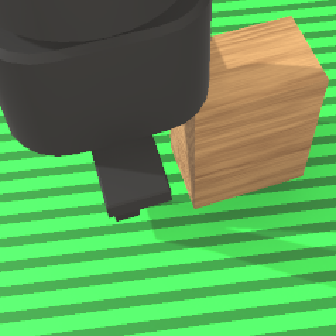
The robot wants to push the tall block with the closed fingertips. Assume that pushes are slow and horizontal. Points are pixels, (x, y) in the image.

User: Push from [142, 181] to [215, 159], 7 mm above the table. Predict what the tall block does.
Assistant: It slides along with almost no turn.
